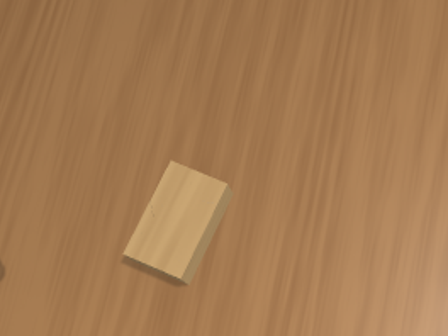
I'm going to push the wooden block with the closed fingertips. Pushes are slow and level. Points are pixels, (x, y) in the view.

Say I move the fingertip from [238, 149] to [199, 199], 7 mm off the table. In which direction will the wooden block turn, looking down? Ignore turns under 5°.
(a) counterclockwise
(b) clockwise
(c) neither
c
